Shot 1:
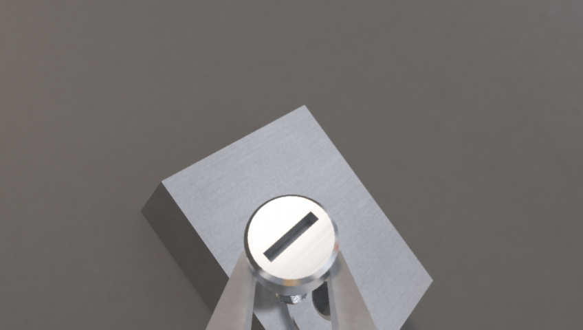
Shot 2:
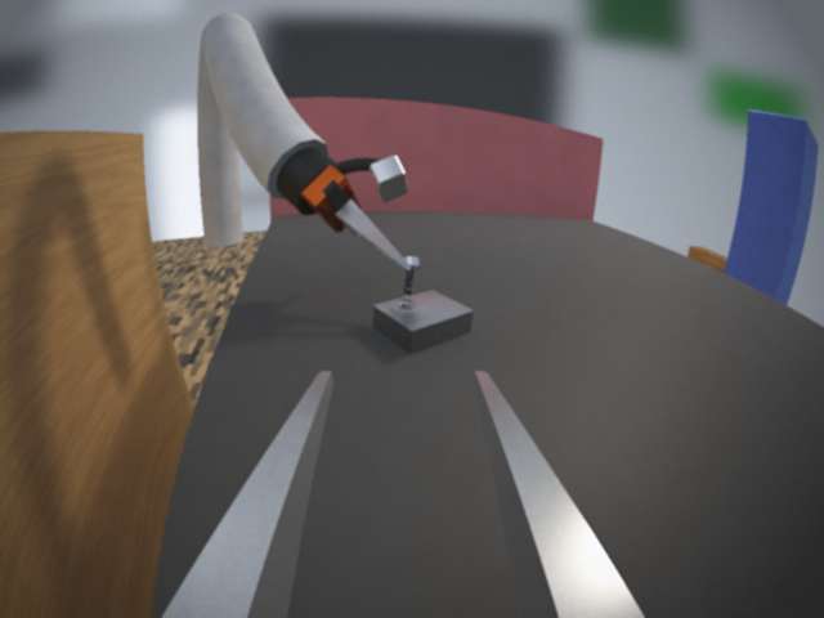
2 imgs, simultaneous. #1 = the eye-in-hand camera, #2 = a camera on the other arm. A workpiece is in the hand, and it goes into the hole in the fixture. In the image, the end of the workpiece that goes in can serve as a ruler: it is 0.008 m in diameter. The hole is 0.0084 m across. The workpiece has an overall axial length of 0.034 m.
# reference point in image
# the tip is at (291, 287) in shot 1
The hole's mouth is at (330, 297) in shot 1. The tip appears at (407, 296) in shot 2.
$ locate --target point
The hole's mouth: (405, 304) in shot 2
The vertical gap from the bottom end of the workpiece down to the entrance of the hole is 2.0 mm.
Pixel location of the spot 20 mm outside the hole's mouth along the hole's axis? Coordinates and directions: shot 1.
(386, 281)
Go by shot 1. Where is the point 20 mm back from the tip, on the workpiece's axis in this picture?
(291, 262)
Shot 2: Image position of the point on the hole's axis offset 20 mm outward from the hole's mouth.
(406, 282)
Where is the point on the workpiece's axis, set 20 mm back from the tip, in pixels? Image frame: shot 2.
(410, 274)
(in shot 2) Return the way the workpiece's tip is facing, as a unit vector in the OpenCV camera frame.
[-0.12, 0.99, -0.11]
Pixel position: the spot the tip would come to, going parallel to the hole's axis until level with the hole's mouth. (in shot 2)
(407, 298)
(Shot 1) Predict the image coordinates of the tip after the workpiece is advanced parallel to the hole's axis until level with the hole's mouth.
(287, 289)
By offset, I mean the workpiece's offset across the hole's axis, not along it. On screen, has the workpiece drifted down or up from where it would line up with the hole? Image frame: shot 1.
Up
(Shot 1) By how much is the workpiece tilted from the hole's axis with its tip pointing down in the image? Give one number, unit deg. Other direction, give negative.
+11
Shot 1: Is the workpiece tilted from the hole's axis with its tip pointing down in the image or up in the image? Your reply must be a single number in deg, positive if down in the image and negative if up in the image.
+11
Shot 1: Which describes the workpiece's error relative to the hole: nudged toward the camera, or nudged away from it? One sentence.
It's nudged toward the camera.
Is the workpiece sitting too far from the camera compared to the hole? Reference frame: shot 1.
No
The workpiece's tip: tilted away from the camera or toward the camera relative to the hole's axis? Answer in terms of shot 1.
Away
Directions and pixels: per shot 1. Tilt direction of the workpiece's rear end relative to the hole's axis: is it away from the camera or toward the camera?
Toward
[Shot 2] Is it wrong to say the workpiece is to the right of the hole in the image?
No
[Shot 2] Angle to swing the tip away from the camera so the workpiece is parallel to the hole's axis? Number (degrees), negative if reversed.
+30
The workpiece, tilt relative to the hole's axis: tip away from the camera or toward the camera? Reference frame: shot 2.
Toward
